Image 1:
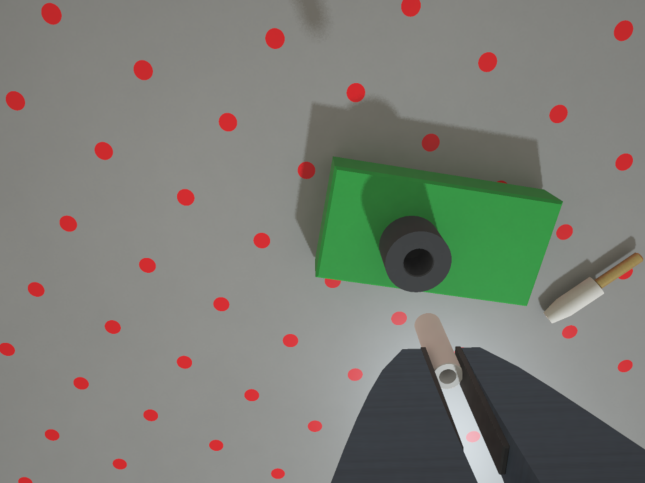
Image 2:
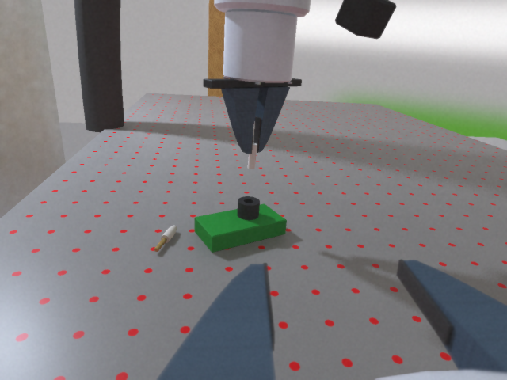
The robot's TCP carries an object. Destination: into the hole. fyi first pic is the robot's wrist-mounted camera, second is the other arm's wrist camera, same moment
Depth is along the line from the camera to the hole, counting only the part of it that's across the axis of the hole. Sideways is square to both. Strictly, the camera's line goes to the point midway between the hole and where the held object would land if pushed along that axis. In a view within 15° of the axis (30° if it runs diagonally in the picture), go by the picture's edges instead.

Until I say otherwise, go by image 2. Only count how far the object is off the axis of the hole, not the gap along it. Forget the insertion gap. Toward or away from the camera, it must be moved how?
Toward the camera
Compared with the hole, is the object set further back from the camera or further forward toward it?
Further back
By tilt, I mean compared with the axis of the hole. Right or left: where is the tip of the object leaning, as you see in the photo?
left
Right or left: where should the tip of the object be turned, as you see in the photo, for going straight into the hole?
right
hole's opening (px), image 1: [418, 262]
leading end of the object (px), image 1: [427, 324]
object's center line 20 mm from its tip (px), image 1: [445, 370]
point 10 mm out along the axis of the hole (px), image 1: [425, 276]
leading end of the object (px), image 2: [251, 168]
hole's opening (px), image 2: [248, 200]
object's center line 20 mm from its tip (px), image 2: [253, 146]
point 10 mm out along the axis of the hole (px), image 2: [249, 190]
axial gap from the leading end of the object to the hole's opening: 30.0 mm
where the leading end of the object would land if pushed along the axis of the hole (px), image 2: [249, 198]
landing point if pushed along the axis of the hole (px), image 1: [406, 274]
